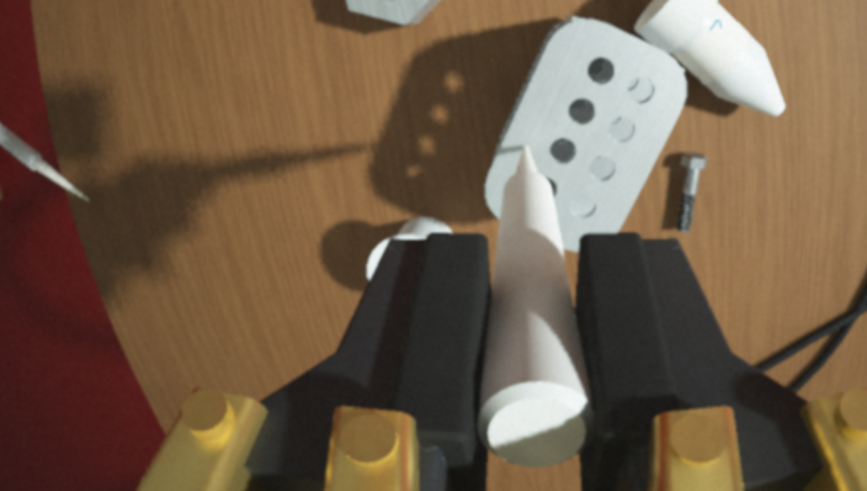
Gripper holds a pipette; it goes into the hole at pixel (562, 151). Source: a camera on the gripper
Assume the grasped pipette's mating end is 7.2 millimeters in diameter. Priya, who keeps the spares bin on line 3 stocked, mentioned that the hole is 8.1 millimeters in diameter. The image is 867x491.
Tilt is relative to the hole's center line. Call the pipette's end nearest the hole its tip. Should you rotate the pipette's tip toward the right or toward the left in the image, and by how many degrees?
Toward the right, 1.9°

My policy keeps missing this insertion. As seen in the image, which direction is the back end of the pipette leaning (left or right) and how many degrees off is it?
Right, 1.9 degrees

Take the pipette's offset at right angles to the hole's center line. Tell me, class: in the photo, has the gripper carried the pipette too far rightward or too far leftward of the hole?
It has carried it too far leftward.

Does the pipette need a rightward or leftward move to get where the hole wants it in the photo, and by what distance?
Rightward, 11.2 mm

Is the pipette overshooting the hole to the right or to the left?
left

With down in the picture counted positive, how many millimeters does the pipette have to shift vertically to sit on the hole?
1.3 mm

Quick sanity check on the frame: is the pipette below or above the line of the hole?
Above

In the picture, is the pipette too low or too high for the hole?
It's too high in the picture.

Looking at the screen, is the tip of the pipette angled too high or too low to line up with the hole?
Too low

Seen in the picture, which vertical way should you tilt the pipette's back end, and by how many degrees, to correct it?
Down, 2.5°

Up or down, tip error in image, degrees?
Down 2.5°
